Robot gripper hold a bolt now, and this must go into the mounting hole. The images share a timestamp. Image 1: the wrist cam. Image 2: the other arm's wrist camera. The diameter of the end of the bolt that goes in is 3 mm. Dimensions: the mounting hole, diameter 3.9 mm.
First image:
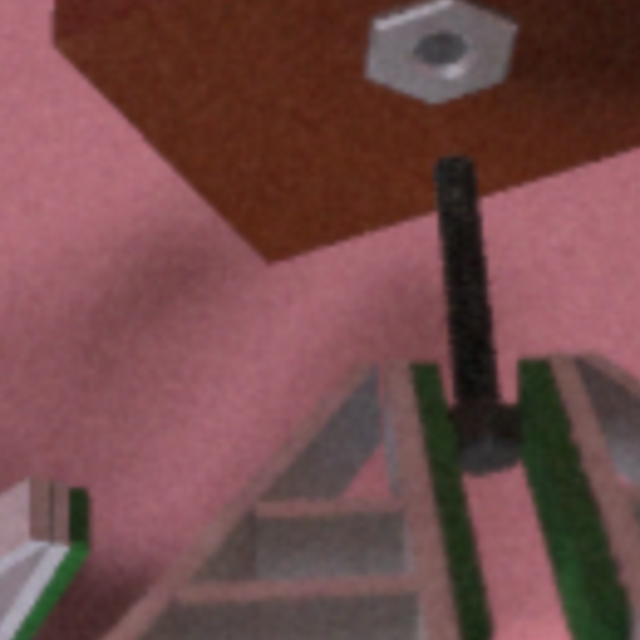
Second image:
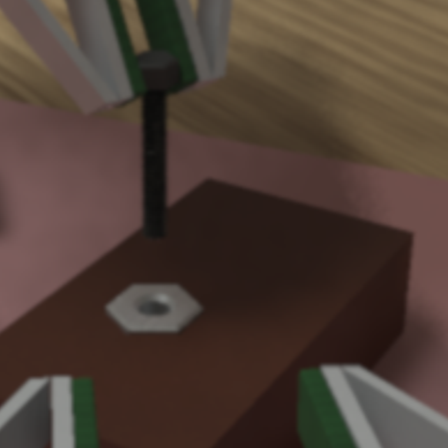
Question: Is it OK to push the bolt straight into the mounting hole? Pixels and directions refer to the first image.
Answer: Yes. It's lined up and straight, so slide it straight in.
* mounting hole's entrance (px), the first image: x=442, y=56
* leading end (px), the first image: x=454, y=166
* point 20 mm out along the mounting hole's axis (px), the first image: x=466, y=295
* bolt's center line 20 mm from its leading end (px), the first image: x=480, y=430
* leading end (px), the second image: x=155, y=234
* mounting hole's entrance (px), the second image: x=154, y=304
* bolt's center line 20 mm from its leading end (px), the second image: x=154, y=74
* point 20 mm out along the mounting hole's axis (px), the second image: x=153, y=154
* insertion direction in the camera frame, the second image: [-0.01, 0.88, 0.47]
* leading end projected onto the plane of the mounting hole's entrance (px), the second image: x=155, y=304
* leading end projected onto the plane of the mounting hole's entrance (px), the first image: x=443, y=56
